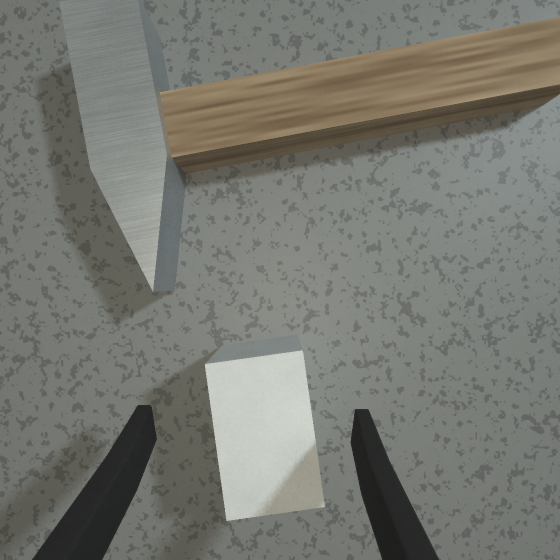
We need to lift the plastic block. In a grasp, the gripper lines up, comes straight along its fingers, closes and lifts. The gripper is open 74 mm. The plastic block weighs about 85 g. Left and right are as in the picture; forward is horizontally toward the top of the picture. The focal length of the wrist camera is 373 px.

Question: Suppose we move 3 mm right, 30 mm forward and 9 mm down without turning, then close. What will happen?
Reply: It's held firmly, and lifts cleanly.

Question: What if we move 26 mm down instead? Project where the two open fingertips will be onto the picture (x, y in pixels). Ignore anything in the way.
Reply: [174, 400] and [340, 403]

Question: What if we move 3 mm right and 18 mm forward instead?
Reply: [162, 375] and [360, 379]
